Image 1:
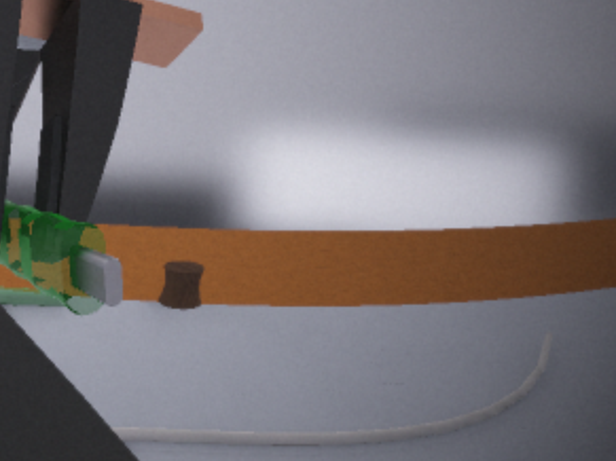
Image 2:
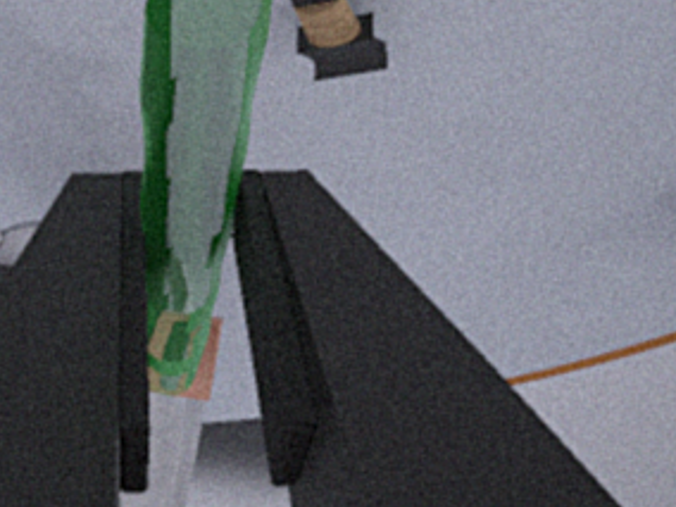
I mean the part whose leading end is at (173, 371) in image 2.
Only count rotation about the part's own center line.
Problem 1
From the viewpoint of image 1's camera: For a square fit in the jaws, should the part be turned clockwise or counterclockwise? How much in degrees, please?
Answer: 19° clockwise

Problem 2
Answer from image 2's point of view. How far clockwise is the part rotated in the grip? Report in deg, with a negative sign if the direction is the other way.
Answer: 19

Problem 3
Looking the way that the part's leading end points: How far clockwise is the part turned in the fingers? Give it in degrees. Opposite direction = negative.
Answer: 19
